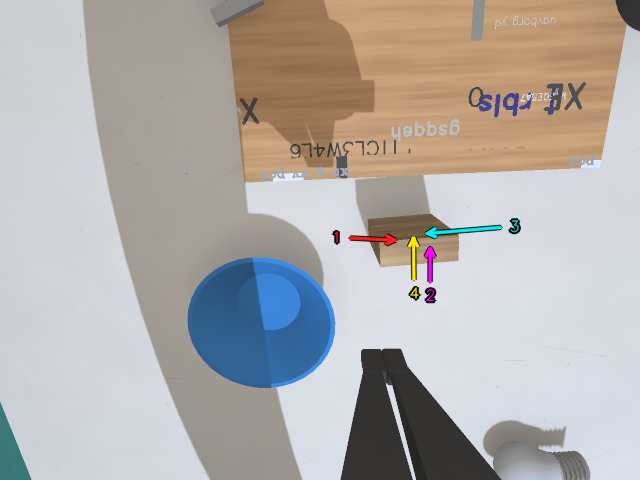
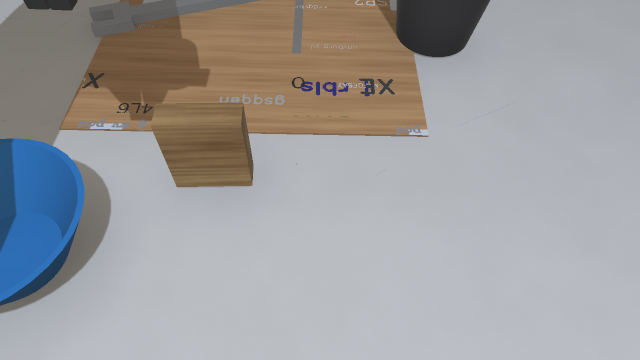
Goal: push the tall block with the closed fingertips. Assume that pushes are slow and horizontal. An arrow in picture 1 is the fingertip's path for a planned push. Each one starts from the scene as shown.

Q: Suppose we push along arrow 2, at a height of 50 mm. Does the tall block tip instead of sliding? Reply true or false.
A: true

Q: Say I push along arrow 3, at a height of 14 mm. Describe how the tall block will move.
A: It slides along with almost no turn.

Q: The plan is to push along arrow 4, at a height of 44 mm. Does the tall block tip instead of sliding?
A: Yes.
